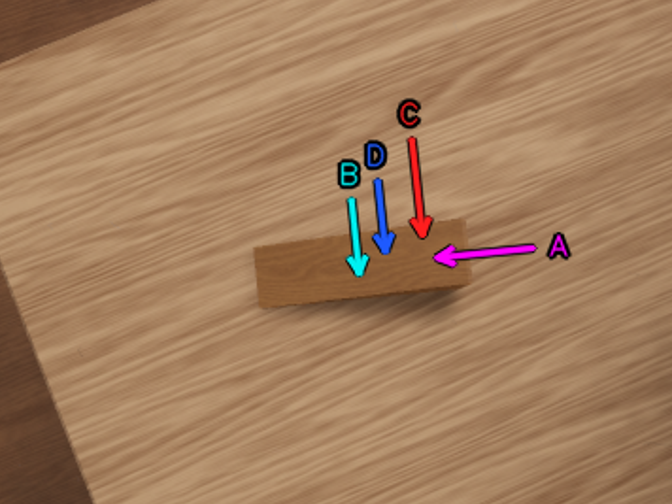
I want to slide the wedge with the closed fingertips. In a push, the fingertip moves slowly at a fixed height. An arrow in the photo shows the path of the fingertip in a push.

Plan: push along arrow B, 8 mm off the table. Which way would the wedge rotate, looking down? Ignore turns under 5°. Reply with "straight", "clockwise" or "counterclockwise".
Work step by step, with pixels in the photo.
The push goes from (351, 200) to (359, 273).
In the photo, it goes mostly down.
The center of mass is at (386, 263).
The push's line passes left of the center of mass.
Pushing down, left of the center of mass, turns it counterclockwise.
Answer: counterclockwise
